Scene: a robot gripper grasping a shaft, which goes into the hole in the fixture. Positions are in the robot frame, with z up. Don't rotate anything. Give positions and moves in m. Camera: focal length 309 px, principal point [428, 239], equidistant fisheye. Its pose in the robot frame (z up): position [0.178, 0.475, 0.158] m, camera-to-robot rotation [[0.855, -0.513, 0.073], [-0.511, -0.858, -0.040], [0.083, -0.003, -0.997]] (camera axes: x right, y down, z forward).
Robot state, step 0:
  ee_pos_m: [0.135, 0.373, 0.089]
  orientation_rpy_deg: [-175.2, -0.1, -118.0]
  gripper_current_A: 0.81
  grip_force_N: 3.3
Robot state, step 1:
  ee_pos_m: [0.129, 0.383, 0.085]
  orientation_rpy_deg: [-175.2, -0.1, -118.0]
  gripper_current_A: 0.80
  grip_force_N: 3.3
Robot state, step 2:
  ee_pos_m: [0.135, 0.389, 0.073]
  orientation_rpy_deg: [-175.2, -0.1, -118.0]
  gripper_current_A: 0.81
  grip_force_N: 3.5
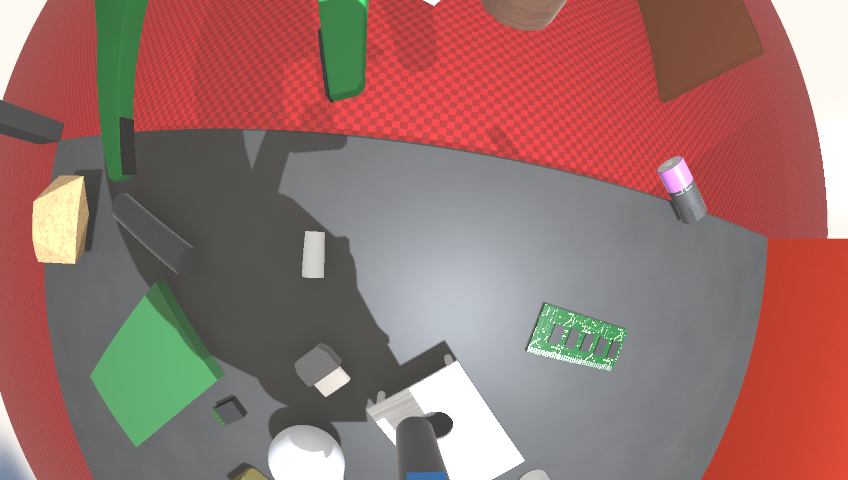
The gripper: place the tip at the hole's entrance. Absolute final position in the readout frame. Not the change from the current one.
[0.145, 0.382, 0.066]

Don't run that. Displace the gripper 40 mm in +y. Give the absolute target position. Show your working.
Now at [0.135, 0.389, 0.073]
Move by [0.000, 0.040, 0.000]
x: 0.135 + 0.000 = 0.135
y: 0.389 + 0.040 = 0.429
z: 0.073 + 0.000 = 0.073
Final answer: [0.135, 0.429, 0.073]

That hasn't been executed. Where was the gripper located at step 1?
[0.129, 0.383, 0.085]

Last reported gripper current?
0.81 A
